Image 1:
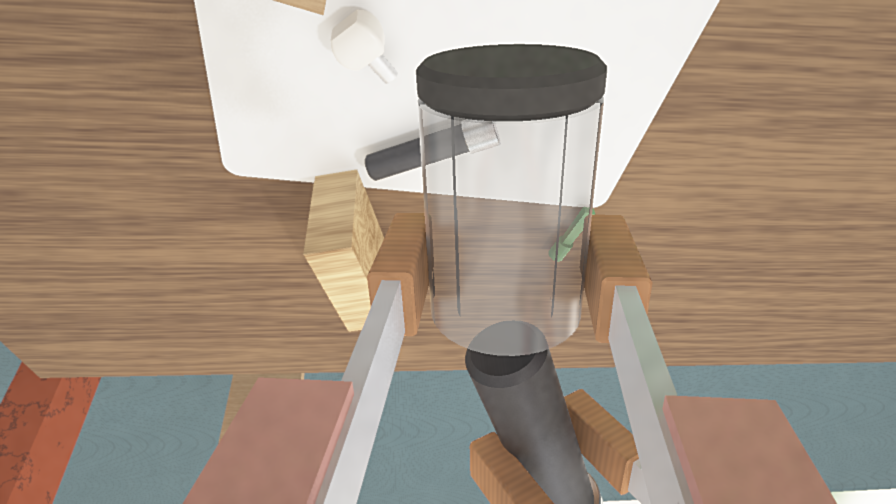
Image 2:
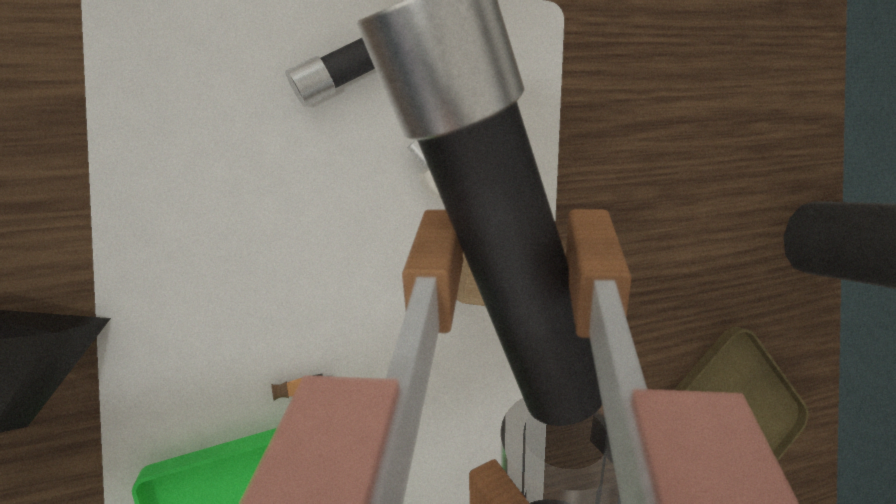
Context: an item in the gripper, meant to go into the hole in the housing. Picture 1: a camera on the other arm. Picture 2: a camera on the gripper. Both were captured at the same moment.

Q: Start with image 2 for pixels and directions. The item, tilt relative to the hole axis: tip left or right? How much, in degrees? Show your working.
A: Tip at [567, 399]
50 mm back along its center line: [509, 239]
If it were straight, that would be at [580, 229]
The difference has a component of 69.8 px left
At about 4.56 px/mm, that's 69.8 / 4.56 = 15.3 mm
Its back end leans asin(15.3 / 50) = 18° that way, so its tip points right
So: Right, 18°
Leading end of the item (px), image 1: [503, 347]
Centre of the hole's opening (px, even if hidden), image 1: [504, 306]
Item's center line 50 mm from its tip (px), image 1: [543, 451]
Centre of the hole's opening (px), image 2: [565, 434]
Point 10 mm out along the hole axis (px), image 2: [567, 407]
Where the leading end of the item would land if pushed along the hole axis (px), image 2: [564, 433]
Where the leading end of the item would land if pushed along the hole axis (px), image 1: [504, 305]

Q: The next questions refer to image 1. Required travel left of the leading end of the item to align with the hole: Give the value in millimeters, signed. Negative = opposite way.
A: -0.1
